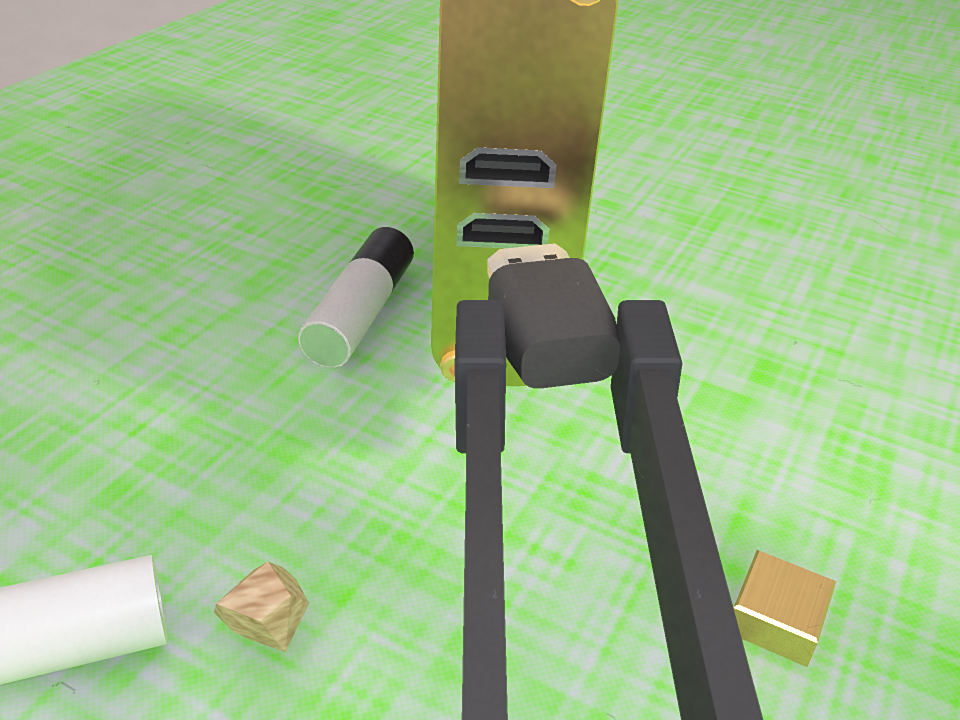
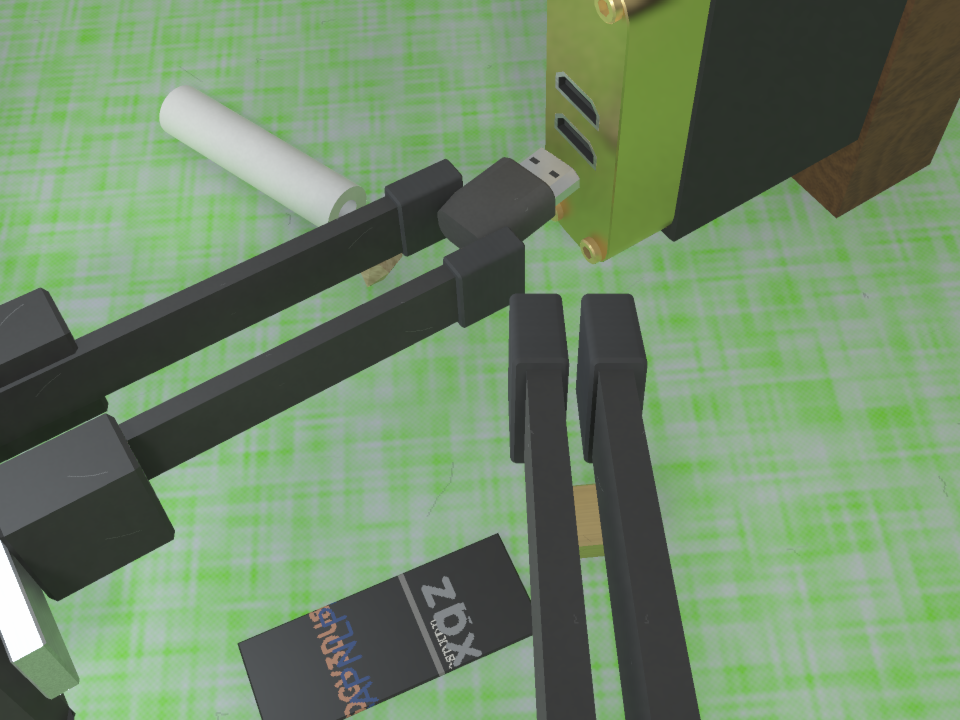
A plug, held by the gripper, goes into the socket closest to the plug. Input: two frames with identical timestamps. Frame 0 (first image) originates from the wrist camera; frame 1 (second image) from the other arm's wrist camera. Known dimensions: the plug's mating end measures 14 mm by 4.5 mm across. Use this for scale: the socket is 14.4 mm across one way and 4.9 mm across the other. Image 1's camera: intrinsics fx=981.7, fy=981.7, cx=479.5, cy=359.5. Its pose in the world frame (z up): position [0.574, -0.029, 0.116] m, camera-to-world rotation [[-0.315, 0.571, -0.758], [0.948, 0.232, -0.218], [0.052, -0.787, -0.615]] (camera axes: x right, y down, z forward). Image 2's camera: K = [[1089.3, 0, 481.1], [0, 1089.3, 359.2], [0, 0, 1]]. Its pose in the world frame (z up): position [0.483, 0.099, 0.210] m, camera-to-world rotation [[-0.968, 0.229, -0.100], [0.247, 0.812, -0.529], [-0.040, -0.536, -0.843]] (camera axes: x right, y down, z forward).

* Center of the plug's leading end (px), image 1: [526, 256]
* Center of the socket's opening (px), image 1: [503, 231]
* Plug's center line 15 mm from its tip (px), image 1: [547, 305]
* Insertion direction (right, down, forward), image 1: [0.00, -0.62, 0.79]
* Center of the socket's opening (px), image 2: [575, 138]
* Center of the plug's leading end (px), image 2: [558, 164]
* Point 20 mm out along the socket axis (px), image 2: [502, 175]
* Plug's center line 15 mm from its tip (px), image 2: [510, 200]
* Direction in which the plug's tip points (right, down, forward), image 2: [0.73, -0.59, 0.34]
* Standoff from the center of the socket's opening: 7.6 mm
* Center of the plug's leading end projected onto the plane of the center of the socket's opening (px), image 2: [585, 150]
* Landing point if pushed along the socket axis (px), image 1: [525, 234]
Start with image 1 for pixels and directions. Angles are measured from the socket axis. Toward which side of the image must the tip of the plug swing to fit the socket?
Right
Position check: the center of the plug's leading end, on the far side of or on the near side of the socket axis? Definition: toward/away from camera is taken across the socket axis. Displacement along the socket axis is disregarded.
Far side
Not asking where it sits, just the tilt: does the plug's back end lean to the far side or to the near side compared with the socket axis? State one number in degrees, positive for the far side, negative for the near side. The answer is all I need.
1.3
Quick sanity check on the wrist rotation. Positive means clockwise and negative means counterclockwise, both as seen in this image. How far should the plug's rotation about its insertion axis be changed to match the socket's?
3.0°
